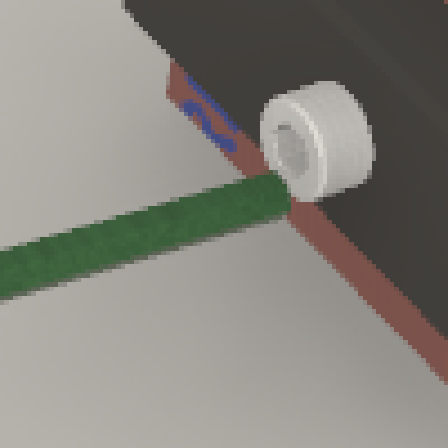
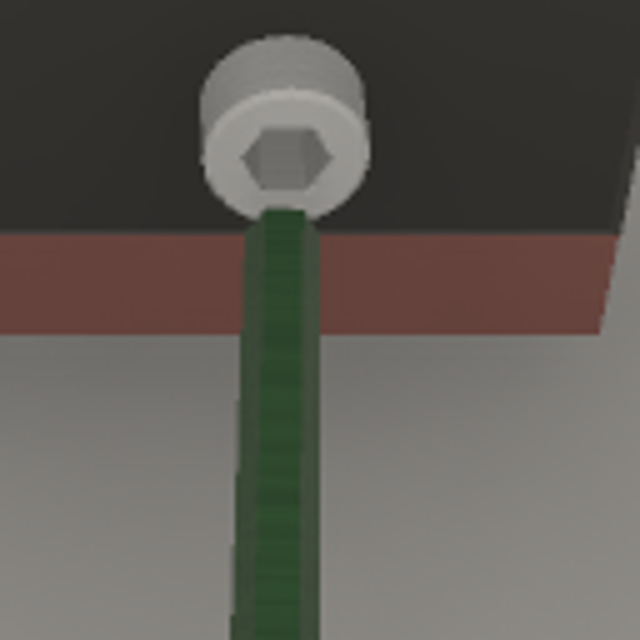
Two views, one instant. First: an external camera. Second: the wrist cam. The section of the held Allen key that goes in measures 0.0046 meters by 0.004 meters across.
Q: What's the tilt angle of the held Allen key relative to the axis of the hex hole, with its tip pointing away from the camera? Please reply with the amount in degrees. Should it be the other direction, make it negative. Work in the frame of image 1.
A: -2
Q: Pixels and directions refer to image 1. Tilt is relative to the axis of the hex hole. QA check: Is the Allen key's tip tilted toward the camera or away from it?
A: The tip is tilted 2° toward the camera.
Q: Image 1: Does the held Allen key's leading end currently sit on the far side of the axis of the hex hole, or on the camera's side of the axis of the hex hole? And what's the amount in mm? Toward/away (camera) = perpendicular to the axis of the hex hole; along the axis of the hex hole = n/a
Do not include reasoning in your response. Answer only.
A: 4 mm to the far side
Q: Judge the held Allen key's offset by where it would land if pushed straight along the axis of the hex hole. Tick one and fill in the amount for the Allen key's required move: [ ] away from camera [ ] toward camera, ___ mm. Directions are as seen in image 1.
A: Toward camera, 4 mm
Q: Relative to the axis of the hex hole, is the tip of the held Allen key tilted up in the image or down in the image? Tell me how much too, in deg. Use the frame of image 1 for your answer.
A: 3 degrees down
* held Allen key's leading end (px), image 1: (280,193)
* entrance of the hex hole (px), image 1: (290,150)
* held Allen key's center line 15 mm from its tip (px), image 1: (138,235)
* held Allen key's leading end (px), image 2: (282,231)
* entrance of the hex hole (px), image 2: (286,161)
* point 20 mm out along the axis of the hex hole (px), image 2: (306,389)
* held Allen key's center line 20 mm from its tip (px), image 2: (278,458)
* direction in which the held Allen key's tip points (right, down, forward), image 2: [0.07, -0.75, 0.66]
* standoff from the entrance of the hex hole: 0 mm
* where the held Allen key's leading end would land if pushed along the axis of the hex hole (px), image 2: (282,229)
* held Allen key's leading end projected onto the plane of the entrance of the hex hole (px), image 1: (282,193)
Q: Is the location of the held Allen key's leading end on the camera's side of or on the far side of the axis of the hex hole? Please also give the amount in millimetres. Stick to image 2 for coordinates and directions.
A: 5 mm to the far side
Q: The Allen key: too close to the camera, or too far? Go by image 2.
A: Too far
